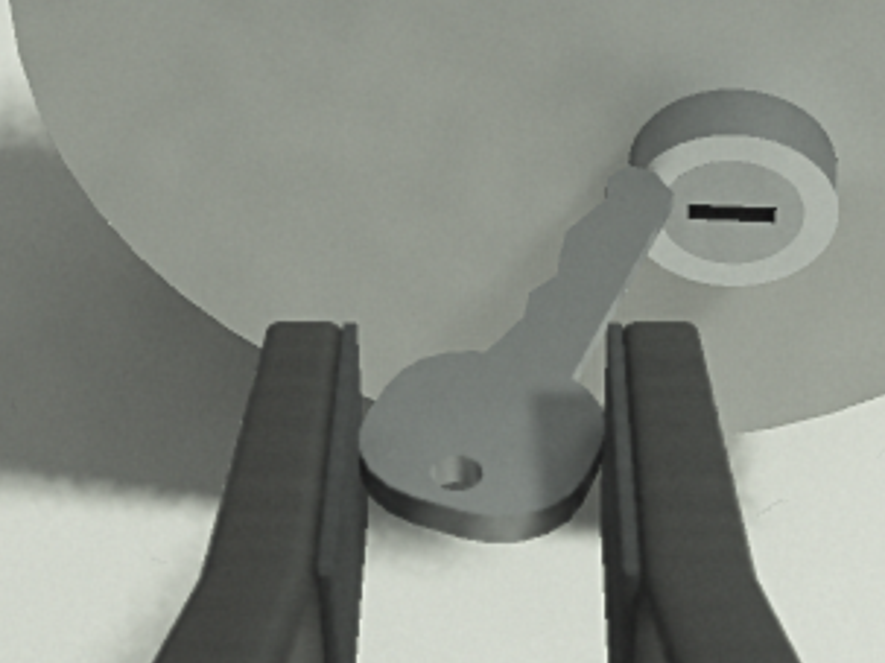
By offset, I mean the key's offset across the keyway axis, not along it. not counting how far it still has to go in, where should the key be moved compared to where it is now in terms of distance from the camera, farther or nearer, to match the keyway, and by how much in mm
farther, 5.3 mm
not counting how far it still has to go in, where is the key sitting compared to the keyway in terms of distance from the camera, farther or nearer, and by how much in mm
nearer, 5.3 mm
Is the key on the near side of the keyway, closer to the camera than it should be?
Yes
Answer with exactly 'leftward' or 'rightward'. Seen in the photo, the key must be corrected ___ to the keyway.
rightward
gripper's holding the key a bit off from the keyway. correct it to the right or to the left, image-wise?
to the right
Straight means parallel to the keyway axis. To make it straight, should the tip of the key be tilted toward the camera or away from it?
The tip should be tilted 11.5° toward the camera.
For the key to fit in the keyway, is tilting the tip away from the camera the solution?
No
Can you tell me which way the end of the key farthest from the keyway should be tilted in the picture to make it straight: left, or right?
Right
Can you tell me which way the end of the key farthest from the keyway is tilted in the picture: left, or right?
Left
